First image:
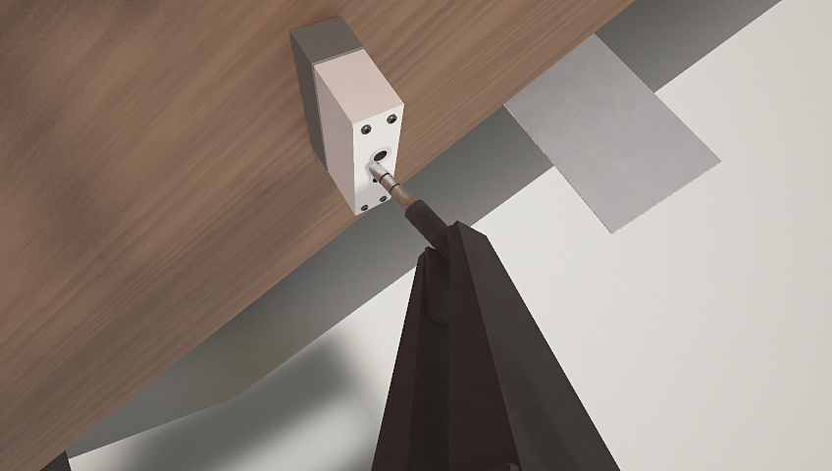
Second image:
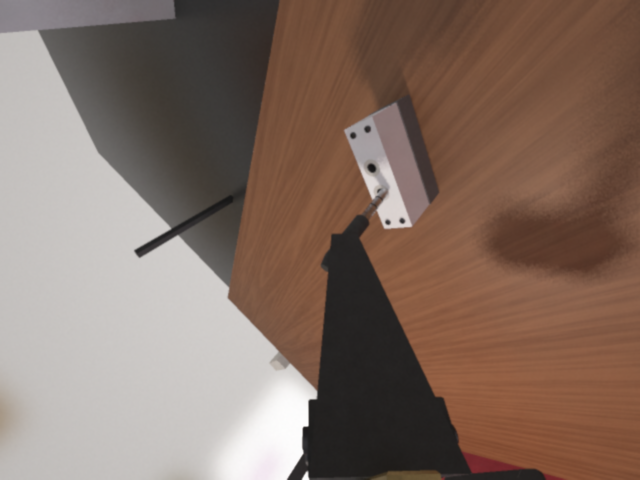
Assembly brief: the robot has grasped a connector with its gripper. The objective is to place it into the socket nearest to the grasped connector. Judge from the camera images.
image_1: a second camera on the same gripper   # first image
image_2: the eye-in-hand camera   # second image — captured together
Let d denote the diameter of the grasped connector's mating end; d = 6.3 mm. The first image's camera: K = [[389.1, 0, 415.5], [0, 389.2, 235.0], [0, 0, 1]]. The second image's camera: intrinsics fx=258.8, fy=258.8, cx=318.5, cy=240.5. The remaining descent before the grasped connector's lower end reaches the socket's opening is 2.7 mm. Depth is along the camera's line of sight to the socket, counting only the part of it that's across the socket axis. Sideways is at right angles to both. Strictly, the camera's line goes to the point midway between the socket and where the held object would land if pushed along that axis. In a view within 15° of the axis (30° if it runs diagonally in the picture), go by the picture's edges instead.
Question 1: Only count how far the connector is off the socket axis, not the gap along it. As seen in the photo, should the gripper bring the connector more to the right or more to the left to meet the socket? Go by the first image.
It should bring it more to the right.

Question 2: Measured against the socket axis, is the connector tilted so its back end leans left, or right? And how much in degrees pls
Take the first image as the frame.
right, 9°

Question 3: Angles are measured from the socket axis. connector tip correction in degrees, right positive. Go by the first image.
9

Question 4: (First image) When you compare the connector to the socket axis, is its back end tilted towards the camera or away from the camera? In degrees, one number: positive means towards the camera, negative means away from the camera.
+7

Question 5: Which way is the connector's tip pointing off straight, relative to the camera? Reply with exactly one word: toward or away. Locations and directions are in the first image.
away
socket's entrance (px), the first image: [380, 155]
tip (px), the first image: [373, 166]
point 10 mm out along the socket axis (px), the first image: [391, 172]
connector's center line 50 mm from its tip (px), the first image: [444, 240]
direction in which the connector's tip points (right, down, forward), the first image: [-0.62, -0.67, 0.40]
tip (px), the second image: [385, 191]
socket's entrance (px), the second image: [381, 192]
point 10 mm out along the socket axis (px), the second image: [374, 199]
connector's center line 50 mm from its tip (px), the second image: [345, 242]
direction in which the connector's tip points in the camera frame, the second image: [0.59, -0.69, 0.41]
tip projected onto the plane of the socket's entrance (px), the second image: [387, 189]
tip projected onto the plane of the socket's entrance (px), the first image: [370, 162]

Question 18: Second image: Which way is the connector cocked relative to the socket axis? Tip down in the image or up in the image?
up

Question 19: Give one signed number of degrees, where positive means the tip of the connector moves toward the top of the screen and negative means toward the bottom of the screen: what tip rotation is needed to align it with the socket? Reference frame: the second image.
-6
